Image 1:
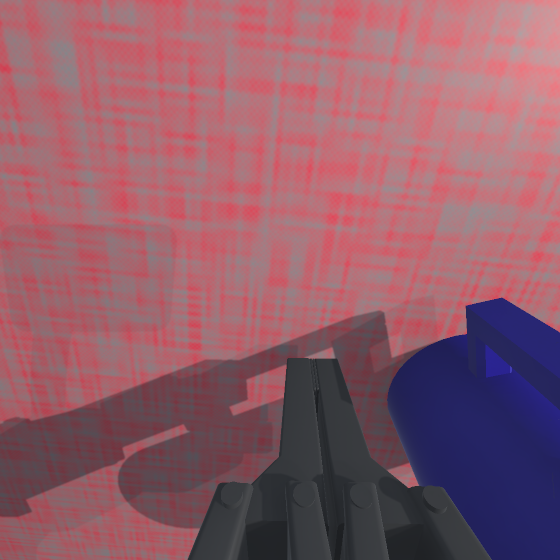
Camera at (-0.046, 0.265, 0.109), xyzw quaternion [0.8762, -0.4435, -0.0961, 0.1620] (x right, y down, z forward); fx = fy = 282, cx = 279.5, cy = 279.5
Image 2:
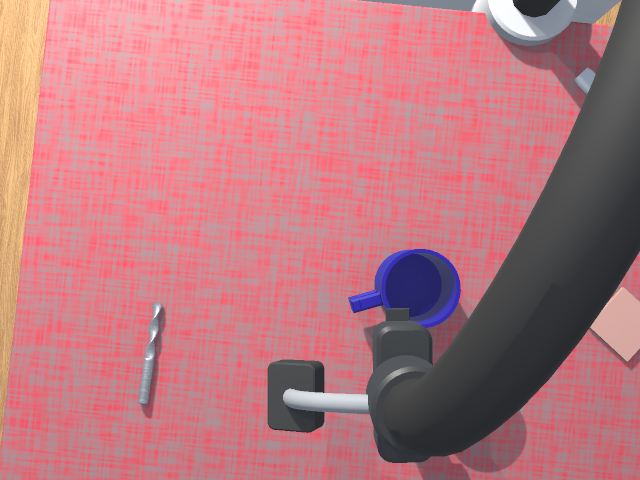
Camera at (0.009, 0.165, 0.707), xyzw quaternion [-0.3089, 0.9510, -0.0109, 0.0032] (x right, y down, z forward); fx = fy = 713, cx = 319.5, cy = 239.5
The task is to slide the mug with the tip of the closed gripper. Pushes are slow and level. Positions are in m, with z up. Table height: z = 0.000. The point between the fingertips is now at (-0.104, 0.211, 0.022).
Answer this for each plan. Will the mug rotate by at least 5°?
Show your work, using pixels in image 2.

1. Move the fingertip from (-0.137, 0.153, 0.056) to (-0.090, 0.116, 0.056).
Center of mass: (407, 288)
Path: (457, 339) to (439, 276)
Looking along the push, its line passes 0.028 m right of the center of mass.
Pushing on the right turns it counterclockwise.
Answer: Yes
